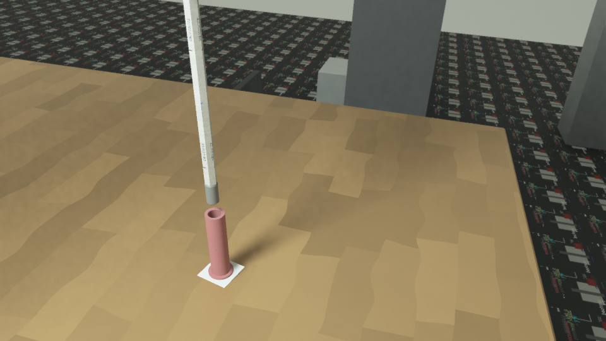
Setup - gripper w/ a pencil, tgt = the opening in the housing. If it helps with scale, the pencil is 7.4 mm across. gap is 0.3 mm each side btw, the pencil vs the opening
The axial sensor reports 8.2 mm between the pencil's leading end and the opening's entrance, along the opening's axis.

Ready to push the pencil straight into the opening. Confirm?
Yes. It's lined up and straight, so guide it straight in.
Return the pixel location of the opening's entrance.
(214, 213)
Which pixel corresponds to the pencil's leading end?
(213, 202)
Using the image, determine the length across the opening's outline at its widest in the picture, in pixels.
14 px
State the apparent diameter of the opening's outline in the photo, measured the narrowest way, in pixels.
8 px
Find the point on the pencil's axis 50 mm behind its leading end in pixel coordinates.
(204, 126)
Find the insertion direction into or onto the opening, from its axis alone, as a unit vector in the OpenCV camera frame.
[-0.01, 0.84, 0.55]
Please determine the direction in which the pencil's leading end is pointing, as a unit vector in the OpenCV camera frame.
[-0.01, 0.84, 0.55]
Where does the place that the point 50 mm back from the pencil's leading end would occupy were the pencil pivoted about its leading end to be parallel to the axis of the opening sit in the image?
(204, 126)
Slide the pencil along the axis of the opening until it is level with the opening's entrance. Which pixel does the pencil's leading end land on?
(214, 213)
